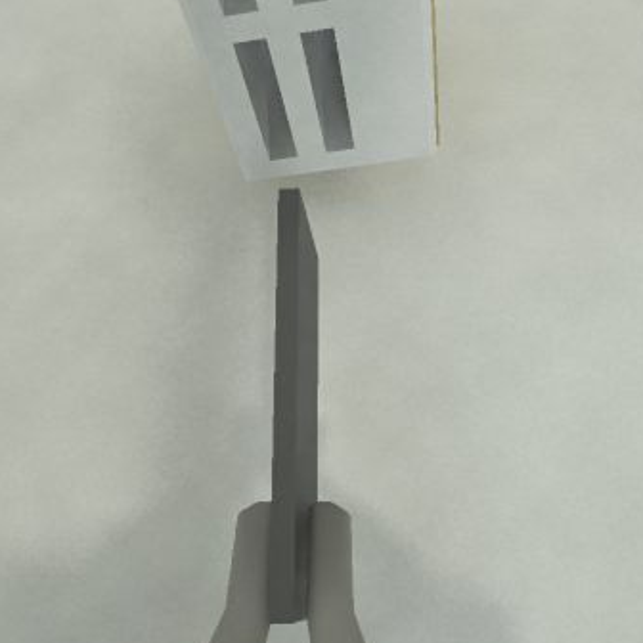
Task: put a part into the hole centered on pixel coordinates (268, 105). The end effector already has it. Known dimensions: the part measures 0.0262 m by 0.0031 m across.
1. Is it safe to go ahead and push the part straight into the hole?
No. Swing the part's back end 3 degrees to the right and 10 degrees toward the viewer, pivoting on its tip. Twist it 2 degrees anticlockwise, as seen from its back end. Shift the part 4.4 mm to the left and 2.5 mm toward the viewer. Then push it straight in.
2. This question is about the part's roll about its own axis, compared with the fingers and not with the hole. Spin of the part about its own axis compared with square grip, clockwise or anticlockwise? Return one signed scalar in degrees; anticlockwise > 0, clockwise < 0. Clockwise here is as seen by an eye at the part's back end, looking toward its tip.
5
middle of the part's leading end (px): (300, 226)
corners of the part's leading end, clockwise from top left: (278, 188), (299, 187), (318, 257), (301, 258)
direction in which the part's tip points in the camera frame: [0.00, -0.95, 0.31]
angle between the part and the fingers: 40 degrees
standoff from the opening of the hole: 23.7 mm
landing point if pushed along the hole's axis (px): (294, 114)
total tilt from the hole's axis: 11 degrees
